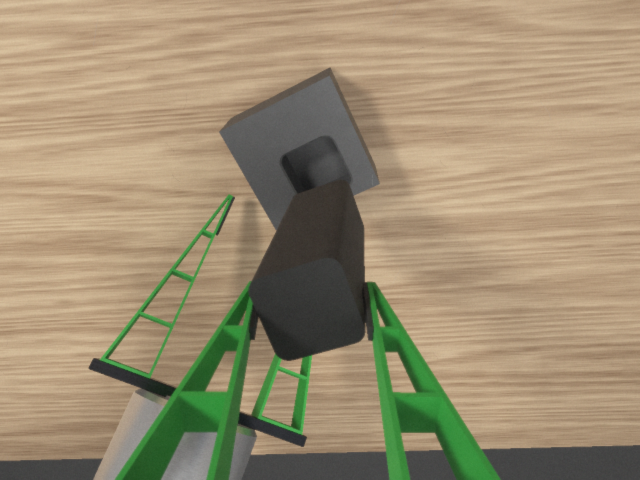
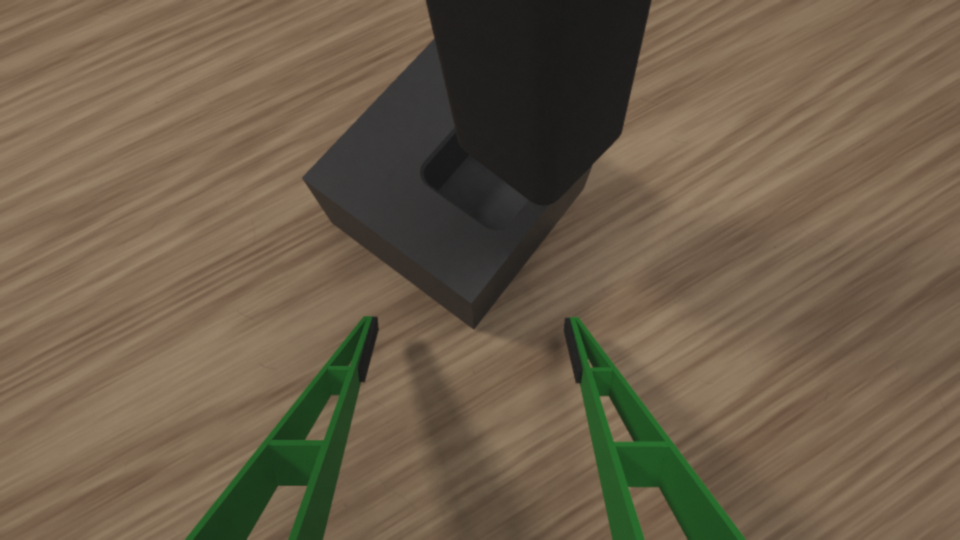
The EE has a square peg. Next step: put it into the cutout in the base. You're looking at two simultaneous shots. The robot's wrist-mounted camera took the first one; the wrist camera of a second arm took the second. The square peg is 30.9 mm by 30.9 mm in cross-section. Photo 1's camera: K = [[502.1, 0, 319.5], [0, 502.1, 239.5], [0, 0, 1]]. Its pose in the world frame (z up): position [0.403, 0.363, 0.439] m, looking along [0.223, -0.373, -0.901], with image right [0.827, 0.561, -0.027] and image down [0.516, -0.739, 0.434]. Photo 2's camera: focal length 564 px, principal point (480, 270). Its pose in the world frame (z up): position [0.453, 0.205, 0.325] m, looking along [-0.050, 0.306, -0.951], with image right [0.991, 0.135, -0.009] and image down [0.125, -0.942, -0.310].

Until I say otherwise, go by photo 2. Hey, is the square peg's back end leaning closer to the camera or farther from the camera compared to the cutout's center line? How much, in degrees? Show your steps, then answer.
If it were straight, the square peg would be seen about 32° from end-on
It's seen about 35° from end-on
Its back end leans 35 - 32 = 3° farther from the camera, so its tip points closer to the camera
Final answer: Farther, 3°
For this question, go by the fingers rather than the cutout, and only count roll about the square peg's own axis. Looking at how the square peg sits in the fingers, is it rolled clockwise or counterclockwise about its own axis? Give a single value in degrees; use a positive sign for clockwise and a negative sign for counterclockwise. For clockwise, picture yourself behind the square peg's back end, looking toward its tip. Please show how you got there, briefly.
Across its tip, its midline runs from (492, 99) to (589, 168)
Square in the fingers, that would run from (510, 88) to (571, 181)
So it's rolled about 20° counterclockwise
Final answer: -20
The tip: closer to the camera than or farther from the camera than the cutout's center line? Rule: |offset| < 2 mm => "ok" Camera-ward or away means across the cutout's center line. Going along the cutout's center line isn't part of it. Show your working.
Photo 2: tip at (539, 132), cutout at (489, 165)
Photo 1: tip at (327, 215), cutout at (316, 171)
Let g be the gap along the axis, d the offset away from photo 2's camera, and s the offset to the right in photo 2
s ≈ 12.5 mm
In photo 2 it looks 8.0 mm out along the axis: 0.48 g + 0.88 d - 0.07 s = 8.0
In photo 1 it looks 21.0 mm out along the axis: 0.31 g - 0.86 d + 0.41 s = 21.0
Solving: g = 31.5 mm, d = -7.1 mm
Final answer: Closer
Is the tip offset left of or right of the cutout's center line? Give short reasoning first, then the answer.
Tip at (539, 132), cutout at (489, 165)
Gap along the axis ≈ 31.5 mm
Pushed straight in, it lands at (529, 190)
Its miss has a component of 41.9 px right
Scale that way ≈ 3.36 px/mm
Offset = 41.9 / 3.36 = 12.5 mm
Final answer: Right
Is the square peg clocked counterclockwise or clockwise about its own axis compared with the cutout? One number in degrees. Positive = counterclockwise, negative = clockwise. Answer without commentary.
-6
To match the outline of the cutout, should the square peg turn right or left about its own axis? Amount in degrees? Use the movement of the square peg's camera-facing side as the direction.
Right, 6°
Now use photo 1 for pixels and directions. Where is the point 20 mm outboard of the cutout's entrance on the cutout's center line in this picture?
(315, 183)
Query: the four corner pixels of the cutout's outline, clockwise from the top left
(278, 158), (329, 134), (354, 184), (304, 206)
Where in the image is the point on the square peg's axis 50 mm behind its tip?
(320, 251)
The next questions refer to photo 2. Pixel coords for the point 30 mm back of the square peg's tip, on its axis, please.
(539, 40)
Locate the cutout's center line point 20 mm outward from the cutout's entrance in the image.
(490, 129)
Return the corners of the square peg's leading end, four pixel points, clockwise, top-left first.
(450, 139), (533, 61), (630, 125), (545, 213)
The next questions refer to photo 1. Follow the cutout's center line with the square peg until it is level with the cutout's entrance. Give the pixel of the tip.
(328, 193)
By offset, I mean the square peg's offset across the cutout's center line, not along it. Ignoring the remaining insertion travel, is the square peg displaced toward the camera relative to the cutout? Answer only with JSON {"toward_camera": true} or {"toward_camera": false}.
{"toward_camera": false}
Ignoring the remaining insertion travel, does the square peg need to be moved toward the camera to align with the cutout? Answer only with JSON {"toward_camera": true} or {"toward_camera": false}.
{"toward_camera": true}
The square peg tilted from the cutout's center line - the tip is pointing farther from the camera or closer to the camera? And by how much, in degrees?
Farther, 5°
